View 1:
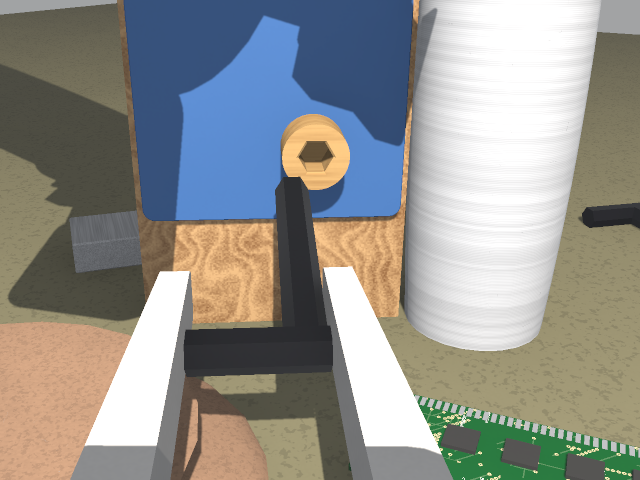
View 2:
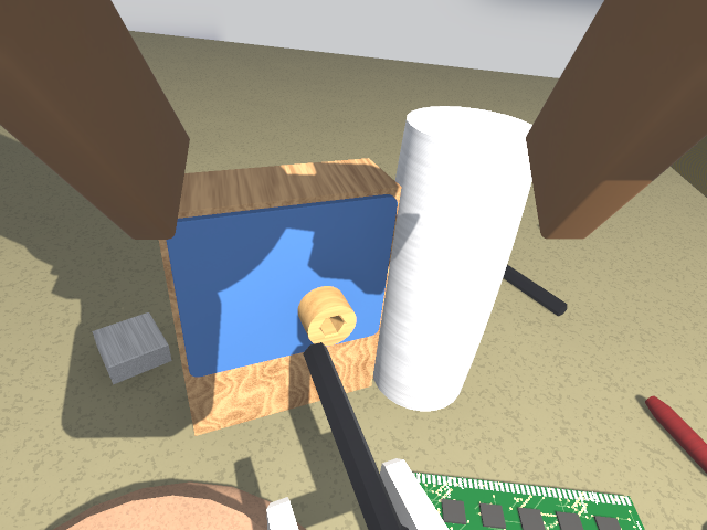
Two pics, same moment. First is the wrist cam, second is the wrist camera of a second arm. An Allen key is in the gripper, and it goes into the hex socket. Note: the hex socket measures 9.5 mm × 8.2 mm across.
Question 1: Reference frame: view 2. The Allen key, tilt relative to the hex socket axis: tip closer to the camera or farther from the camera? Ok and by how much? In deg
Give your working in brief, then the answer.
Tip at (314, 349)
50 mm back along its center line: (369, 488)
If it were straight, that would be at (374, 474)
The difference has a component of 11.6 px farther from the camera
At about 1.66 px/mm, that's 11.6 / 1.66 = 7.0 mm
Its back end leans asin(7.0 / 50) = 8° that way, so its tip points closer to the camera
=> 8° closer

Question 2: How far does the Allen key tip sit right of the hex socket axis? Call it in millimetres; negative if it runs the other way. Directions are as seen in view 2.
-9.3

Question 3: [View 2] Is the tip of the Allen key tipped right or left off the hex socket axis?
right

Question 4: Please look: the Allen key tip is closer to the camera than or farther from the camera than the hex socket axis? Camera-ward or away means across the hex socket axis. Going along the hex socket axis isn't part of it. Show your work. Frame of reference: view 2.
View 2: tip at (314, 349), hex socket at (332, 326)
View 1: tip at (291, 188), hex socket at (316, 157)
Let g be the gap along the axis, d the offset away from view 2's camera, and s the offset to the right in view 2
s ≈ -9.3 mm
In view 2 it looks 3.9 mm out along the axis: 0.73 g + 0.68 d + 0.03 s = 3.9
In view 1 it looks 6.1 mm out along the axis: 0.3 g + 0.95 d - 0.08 s = 6.1
Solving: g = 0.7 mm, d = 5.4 mm
=> farther
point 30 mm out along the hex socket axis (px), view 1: (327, 195)
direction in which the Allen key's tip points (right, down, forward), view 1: [-0.08, -0.53, 0.84]
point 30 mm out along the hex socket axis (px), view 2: (368, 390)
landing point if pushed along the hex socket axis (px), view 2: (313, 348)
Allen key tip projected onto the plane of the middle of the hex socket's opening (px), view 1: (291, 188)

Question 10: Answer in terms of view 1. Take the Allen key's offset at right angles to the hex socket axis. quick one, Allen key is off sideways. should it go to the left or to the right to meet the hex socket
to the right

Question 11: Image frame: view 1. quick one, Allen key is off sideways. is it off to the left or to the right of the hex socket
to the left
